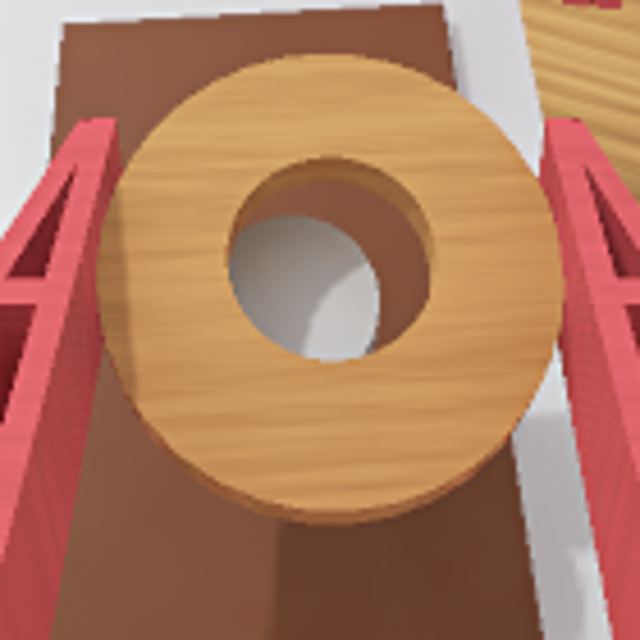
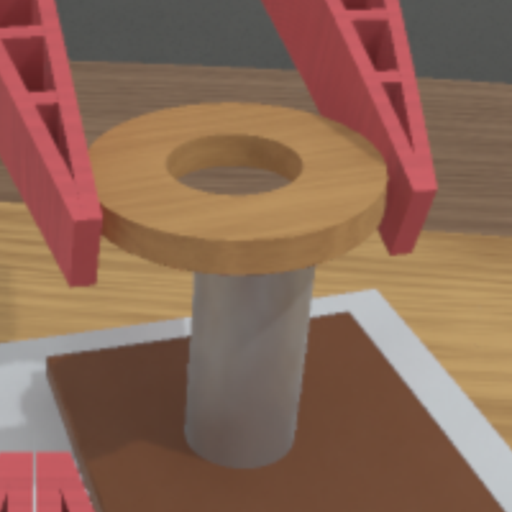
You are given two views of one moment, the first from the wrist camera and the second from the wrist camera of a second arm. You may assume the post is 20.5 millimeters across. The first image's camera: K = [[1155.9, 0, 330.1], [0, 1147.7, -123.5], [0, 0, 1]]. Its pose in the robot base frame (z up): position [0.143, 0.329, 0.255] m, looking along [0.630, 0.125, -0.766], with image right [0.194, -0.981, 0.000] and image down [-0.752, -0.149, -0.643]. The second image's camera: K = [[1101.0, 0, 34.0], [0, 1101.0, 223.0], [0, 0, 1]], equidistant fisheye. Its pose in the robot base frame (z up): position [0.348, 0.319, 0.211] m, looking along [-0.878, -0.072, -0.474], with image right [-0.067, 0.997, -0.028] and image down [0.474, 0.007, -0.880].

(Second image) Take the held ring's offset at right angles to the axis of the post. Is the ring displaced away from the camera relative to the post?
No
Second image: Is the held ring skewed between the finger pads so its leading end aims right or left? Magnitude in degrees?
Right, 2°
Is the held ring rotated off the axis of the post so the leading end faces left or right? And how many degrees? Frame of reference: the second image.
Right, 2°
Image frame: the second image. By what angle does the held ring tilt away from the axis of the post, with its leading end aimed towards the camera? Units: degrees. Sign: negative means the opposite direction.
-1
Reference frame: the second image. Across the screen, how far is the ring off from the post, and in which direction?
4 mm to the left
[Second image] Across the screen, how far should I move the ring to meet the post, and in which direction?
4 mm to the right
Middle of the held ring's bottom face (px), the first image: (329, 274)
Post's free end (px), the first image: (289, 300)
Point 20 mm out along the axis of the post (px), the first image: (283, 229)
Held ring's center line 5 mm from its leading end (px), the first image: (331, 256)
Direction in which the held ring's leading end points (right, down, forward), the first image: [-0.04, 0.65, 0.76]
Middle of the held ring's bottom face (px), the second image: (233, 196)
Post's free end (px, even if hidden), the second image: (257, 234)
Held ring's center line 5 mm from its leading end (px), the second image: (234, 168)
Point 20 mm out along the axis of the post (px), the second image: (265, 123)
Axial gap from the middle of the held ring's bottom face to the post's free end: 8 mm
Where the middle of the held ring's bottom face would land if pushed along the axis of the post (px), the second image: (231, 237)
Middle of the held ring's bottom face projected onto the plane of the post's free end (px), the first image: (329, 299)
